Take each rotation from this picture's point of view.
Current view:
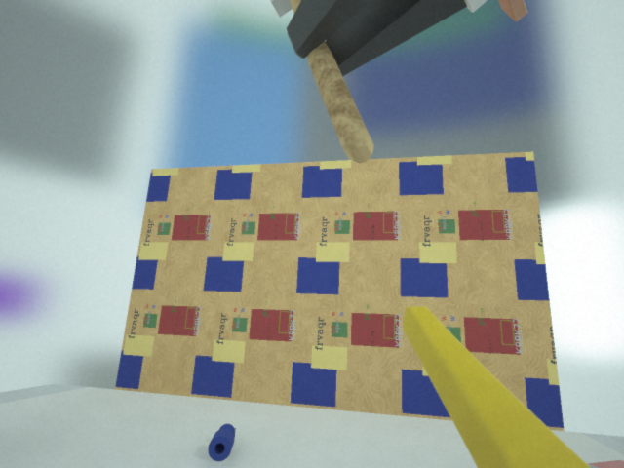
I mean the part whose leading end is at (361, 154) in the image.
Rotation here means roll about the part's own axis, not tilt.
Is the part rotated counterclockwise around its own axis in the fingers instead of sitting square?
no
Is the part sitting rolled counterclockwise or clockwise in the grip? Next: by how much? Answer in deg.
16 degrees clockwise
